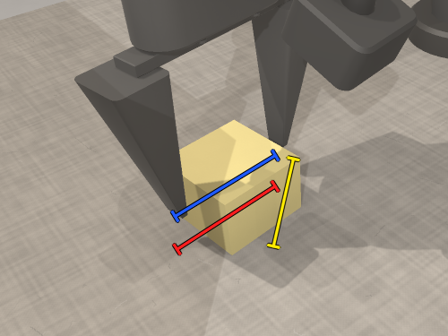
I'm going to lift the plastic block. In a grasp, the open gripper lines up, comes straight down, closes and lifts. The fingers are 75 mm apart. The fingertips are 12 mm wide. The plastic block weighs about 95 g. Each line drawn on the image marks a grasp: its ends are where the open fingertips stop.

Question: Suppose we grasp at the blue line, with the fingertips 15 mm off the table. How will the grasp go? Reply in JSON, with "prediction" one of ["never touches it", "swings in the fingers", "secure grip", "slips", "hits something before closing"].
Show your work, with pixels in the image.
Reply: Open fingertips: (175, 216) and (275, 155)
Way in: clear.
The fingers overlap it by 21 mm from their tips.
Width at the pads: 53 mm
Once gripped, the pads press on it head-on.
Weight: about 95 g
Center of mass: (233, 184), 5 mm horizontally from the middle of where it's gripped
The pads can hold that.
Answer: {"prediction": "secure grip"}
